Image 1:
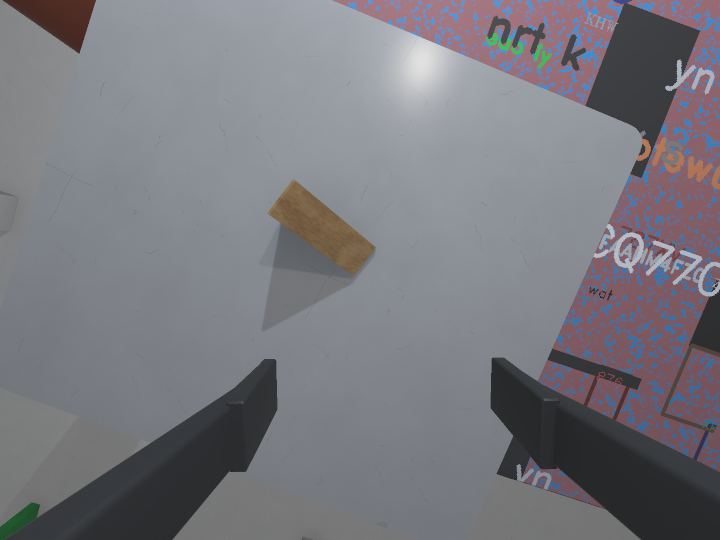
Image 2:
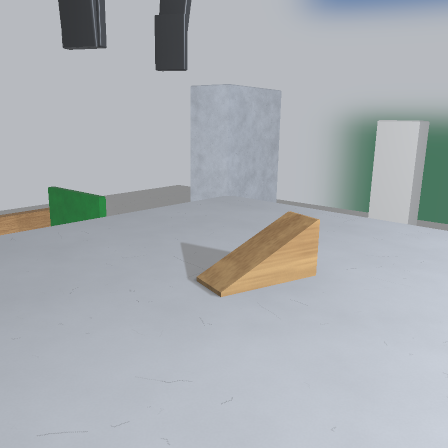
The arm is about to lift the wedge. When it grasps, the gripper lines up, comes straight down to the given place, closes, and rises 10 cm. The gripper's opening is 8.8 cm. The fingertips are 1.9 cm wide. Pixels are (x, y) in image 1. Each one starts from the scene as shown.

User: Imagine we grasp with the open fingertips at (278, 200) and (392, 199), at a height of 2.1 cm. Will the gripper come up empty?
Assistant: Yes.

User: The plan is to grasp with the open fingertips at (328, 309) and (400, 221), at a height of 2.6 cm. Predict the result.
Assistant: The fingers miss it, and close on air.

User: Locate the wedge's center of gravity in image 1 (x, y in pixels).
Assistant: (316, 223)

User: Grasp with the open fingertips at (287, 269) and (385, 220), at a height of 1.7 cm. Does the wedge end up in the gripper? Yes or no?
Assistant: No

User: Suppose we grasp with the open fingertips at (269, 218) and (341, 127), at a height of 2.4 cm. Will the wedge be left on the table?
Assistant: No.

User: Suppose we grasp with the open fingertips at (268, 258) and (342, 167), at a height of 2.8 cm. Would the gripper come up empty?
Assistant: No.

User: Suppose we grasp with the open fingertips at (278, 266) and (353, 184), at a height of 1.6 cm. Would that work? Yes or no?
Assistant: Yes

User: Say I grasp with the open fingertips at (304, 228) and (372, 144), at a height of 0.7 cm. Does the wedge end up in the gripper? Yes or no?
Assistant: No

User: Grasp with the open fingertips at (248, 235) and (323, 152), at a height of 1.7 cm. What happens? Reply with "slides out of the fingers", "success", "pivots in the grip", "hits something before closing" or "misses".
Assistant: success

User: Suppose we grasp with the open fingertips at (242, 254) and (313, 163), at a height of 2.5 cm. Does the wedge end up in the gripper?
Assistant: Yes.
